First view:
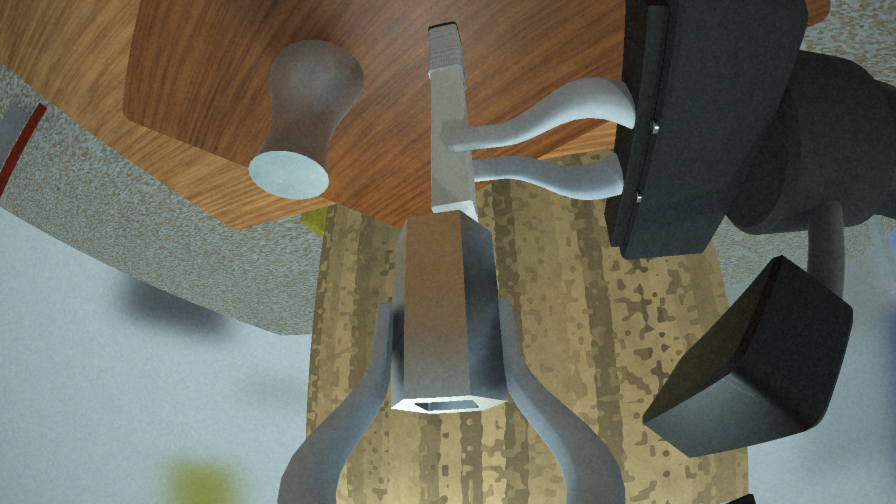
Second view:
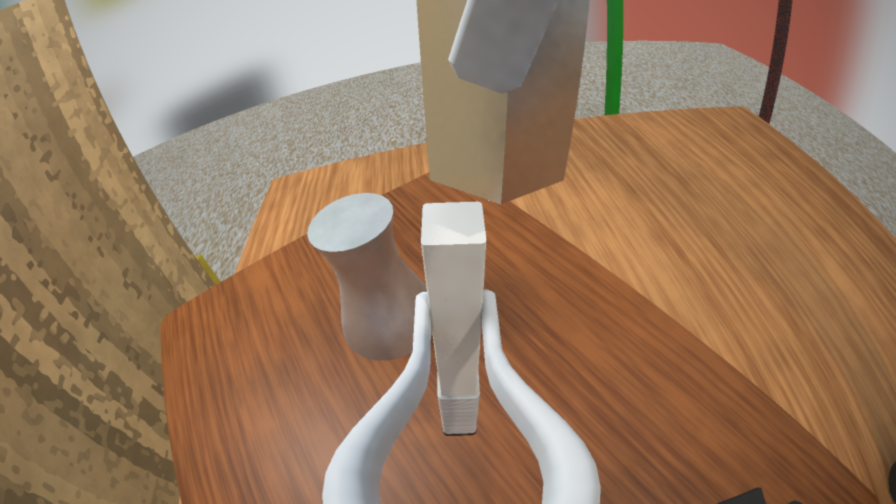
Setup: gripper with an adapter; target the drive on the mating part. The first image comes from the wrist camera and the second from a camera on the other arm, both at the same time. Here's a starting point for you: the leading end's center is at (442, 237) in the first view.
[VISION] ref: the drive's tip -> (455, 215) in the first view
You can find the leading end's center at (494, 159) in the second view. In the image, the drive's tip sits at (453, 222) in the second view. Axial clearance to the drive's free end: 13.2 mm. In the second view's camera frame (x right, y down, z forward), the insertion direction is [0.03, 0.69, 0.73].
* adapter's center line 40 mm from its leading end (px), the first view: (447, 382)
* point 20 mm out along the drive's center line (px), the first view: (458, 272)
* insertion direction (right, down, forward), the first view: [-0.03, -0.85, 0.52]
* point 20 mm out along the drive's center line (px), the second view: (449, 136)
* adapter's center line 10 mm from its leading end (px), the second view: (496, 112)
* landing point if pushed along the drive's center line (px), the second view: (492, 212)
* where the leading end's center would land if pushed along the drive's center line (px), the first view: (441, 200)
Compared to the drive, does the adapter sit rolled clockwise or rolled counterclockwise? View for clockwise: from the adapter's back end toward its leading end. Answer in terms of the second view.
clockwise
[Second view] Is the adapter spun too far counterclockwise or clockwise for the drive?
Clockwise
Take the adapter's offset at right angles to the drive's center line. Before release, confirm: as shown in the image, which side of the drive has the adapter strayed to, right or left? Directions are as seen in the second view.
Right
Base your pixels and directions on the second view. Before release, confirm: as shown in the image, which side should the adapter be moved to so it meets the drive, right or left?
Left
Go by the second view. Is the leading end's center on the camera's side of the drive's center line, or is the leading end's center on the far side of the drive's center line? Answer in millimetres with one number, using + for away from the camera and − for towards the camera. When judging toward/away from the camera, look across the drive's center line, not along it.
+3.2
